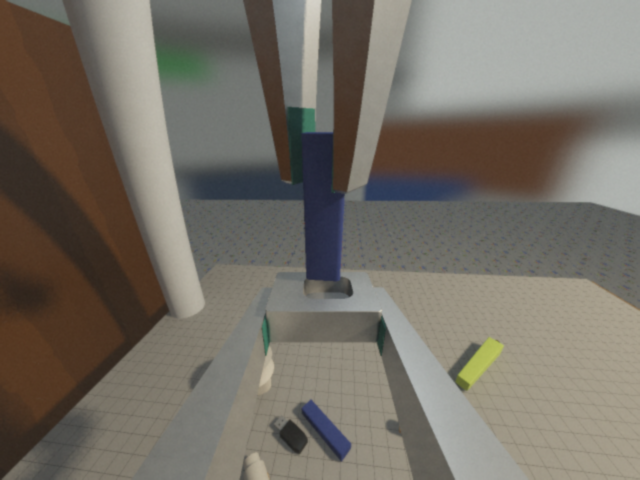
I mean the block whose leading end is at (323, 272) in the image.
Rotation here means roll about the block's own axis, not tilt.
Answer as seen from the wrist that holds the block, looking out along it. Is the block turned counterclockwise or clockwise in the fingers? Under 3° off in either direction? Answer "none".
Counterclockwise
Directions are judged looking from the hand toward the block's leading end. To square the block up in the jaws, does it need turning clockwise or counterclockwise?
Clockwise
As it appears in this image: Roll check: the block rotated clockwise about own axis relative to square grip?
No
